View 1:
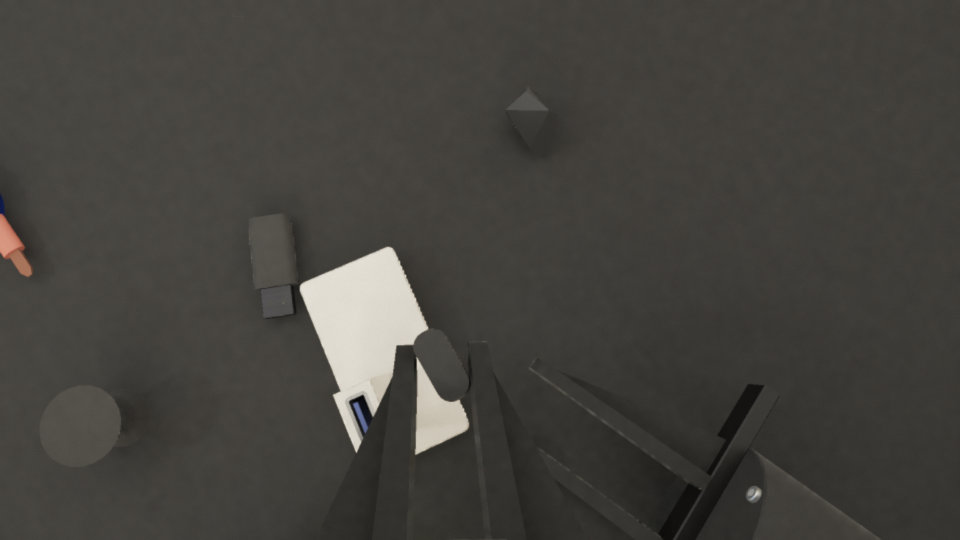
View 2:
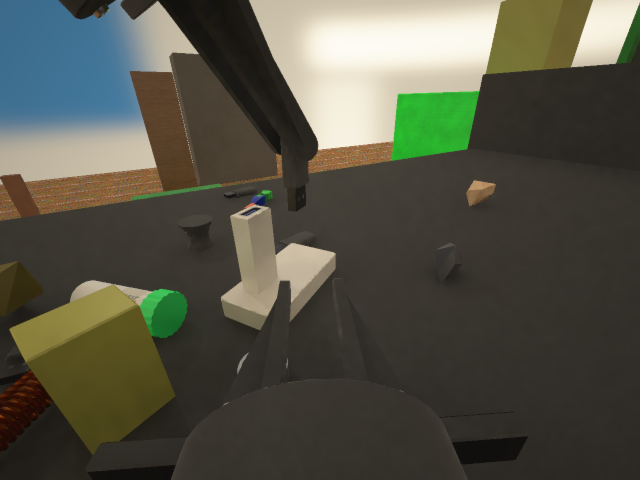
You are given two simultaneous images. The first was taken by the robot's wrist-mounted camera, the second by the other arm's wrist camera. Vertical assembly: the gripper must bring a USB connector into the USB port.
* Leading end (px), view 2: (297, 208)
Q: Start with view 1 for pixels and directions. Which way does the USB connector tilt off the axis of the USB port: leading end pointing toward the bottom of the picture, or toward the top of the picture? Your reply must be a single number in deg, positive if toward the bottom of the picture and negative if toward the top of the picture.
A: 2.3
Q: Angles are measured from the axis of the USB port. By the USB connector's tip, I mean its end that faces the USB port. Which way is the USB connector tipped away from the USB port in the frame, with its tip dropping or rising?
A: dropping
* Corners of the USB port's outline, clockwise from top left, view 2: (239, 214), (254, 207), (261, 208), (246, 216)
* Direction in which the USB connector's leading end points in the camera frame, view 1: [-0.02, 0.20, 0.98]
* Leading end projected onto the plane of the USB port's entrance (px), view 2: (297, 217)
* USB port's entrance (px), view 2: (250, 211)
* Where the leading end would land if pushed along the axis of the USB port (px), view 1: (446, 366)
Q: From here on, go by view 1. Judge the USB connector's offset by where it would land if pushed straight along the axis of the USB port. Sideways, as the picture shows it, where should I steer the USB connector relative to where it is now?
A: Further left
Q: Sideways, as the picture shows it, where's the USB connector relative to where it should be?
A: Too far right
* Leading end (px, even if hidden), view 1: (446, 367)
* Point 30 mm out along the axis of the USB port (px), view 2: (242, 154)
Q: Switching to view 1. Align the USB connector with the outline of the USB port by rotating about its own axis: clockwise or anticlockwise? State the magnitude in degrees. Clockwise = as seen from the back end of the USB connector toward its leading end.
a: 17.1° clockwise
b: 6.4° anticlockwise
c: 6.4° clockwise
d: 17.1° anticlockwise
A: c
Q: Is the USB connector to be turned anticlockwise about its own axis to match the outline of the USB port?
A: No
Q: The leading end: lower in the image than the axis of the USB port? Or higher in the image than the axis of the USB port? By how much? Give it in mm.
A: 14.5 mm higher
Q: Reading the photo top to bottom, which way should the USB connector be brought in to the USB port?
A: Toward the bottom
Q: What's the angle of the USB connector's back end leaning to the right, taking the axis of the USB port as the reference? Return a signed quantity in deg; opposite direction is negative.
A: -1.2
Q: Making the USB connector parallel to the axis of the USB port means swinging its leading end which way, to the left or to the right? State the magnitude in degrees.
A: 1.2° left
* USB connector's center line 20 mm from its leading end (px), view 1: (444, 366)
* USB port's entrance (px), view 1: (363, 417)
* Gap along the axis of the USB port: 5.0 mm
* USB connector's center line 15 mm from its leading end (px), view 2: (296, 178)
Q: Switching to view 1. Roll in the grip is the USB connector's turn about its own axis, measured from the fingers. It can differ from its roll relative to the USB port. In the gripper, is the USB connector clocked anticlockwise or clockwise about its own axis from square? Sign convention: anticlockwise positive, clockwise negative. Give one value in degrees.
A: 27.9
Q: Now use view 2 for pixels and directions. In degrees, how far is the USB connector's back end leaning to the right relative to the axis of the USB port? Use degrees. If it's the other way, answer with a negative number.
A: 1.5
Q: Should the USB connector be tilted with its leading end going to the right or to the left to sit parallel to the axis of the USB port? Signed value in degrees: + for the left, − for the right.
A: -1.5
